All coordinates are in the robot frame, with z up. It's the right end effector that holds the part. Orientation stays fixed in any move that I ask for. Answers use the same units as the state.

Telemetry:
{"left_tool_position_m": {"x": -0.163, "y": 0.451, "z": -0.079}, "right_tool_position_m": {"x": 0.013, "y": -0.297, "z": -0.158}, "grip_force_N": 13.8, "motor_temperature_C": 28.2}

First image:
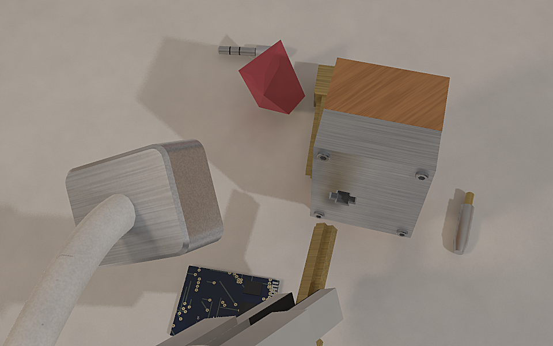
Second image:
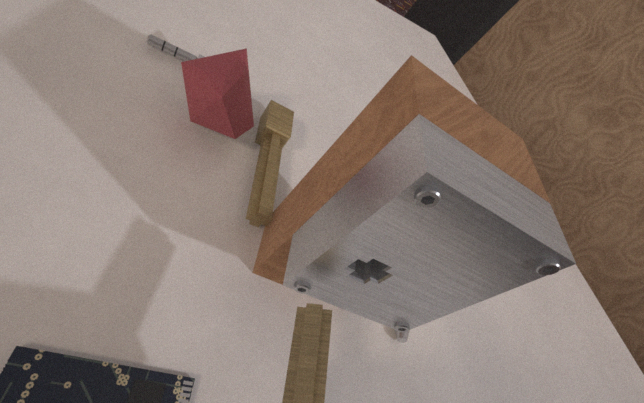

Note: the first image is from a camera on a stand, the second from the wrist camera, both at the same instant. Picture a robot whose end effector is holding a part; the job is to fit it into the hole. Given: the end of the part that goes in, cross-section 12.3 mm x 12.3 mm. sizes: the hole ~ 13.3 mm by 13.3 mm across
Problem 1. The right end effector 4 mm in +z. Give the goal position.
{"x": 0.013, "y": -0.297, "z": -0.154}
